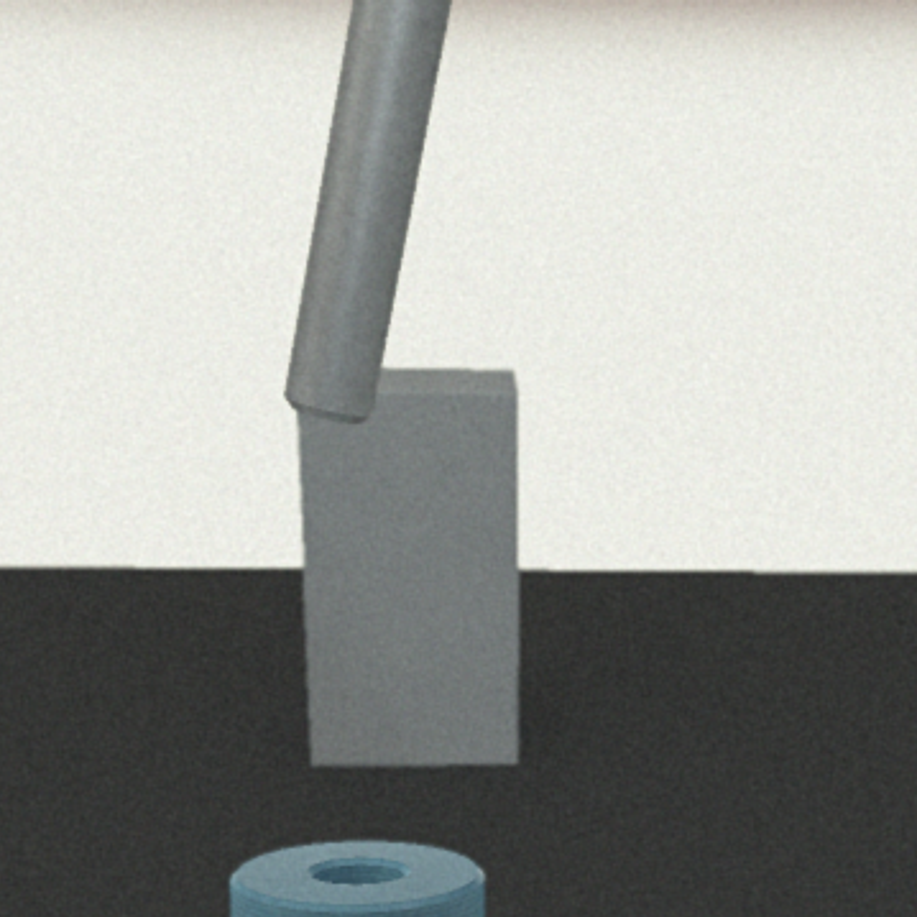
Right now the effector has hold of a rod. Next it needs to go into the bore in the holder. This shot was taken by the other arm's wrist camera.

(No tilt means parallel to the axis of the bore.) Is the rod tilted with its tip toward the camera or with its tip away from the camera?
It's tilted 7.6° with its tip away from the camera.
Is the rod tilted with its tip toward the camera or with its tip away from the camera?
It's tilted 7.6° with its tip away from the camera.
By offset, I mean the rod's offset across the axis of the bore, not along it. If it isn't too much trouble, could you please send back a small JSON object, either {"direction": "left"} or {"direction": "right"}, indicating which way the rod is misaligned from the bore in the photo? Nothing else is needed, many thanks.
{"direction": "left"}
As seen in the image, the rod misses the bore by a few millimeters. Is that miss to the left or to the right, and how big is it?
To the left, 2 mm
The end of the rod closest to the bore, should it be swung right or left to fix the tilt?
It should be swung right.
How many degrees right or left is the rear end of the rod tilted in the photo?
11.0° right.
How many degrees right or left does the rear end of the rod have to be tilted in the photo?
11.0° left.
